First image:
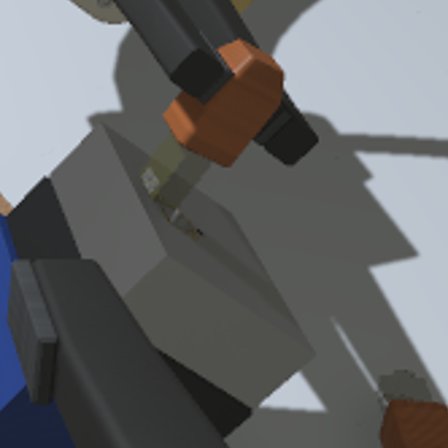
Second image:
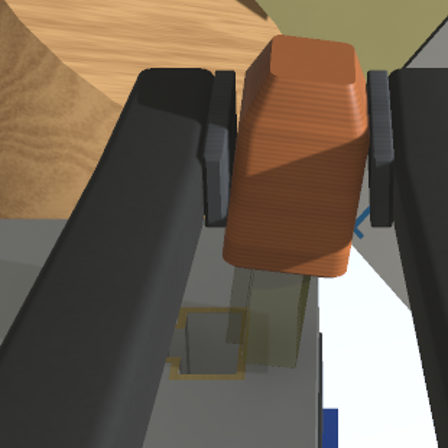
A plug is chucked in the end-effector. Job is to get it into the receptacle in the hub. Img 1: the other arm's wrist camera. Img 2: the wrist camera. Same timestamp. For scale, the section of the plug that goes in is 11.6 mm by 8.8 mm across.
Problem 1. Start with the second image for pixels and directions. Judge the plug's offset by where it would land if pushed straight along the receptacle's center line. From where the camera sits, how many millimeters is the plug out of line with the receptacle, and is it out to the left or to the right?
7 mm, to the right
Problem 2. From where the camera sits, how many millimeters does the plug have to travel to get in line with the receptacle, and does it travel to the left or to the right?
7 mm, to the left
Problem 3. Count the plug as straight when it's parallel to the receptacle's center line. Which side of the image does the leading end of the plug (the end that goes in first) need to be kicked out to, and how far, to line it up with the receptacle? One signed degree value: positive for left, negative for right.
-8°
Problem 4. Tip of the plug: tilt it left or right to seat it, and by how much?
Right by 8°
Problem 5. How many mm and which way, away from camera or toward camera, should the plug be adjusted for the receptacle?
2 mm away from the camera.
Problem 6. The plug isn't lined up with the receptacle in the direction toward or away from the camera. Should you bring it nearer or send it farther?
Farther
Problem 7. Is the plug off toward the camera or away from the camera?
toward the camera
